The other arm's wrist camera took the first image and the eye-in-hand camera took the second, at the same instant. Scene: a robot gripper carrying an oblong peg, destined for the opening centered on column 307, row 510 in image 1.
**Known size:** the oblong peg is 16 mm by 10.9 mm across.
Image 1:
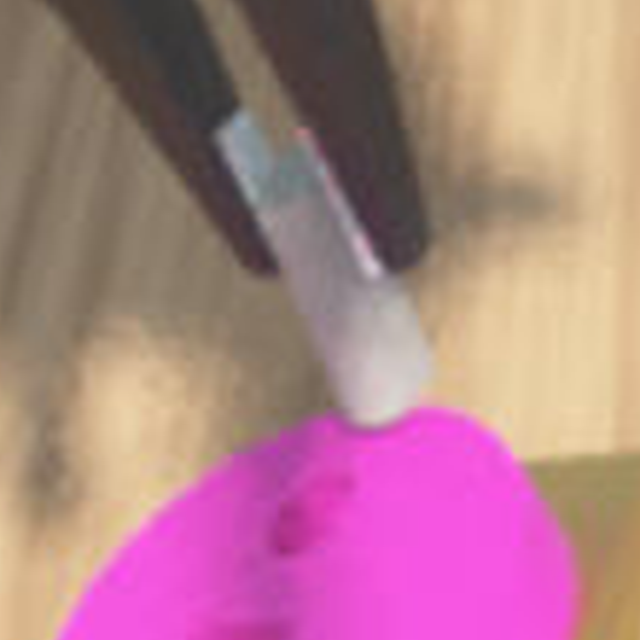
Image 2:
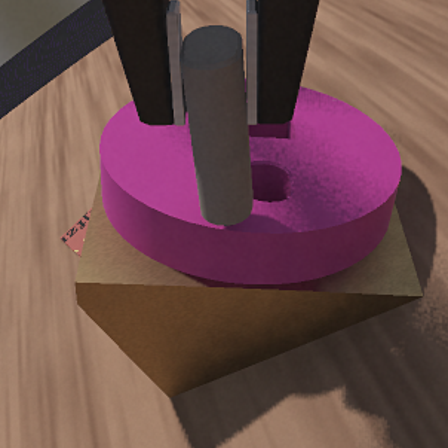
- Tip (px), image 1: (392, 394)
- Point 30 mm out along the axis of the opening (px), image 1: (195, 357)
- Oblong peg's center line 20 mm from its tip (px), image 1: (344, 278)
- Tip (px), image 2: (227, 202)
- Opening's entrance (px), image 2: (266, 180)
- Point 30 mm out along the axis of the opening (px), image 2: (279, 63)
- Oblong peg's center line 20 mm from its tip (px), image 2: (219, 125)
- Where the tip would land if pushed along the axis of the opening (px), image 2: (225, 221)
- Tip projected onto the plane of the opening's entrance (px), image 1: (408, 418)
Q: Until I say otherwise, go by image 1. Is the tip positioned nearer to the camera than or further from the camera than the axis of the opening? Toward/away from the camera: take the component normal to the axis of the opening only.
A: Further
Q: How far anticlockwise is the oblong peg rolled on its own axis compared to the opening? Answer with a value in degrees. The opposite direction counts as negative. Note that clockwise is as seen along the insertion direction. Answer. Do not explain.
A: -2
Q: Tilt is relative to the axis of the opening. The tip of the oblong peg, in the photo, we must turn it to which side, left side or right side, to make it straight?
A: right
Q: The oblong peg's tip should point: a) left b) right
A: b
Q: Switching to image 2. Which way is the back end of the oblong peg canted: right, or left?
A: It's canted left.
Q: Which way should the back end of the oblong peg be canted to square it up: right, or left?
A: It should be canted right.
